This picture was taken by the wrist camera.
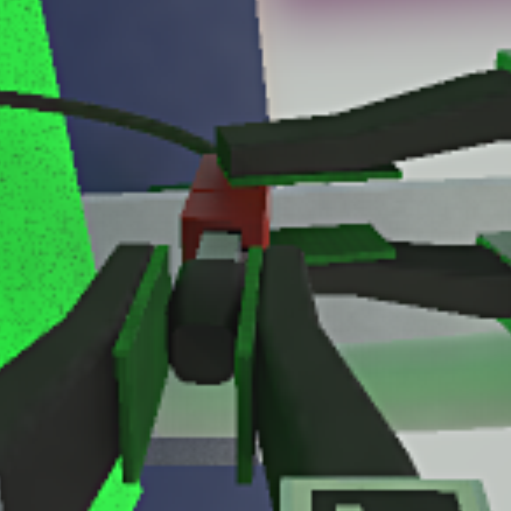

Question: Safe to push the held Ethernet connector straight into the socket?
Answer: Yes. It's lined up and straight, so push it straight in.
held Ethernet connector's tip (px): (222, 263)
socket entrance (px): (222, 259)
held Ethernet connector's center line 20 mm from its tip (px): (212, 309)
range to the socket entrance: 16.4 cm
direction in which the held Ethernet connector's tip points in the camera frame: [-0.03, -0.42, 0.91]
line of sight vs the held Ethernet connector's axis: 22 deg
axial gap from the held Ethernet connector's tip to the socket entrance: 2 mm
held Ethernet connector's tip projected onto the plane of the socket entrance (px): (222, 259)
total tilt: 0 deg
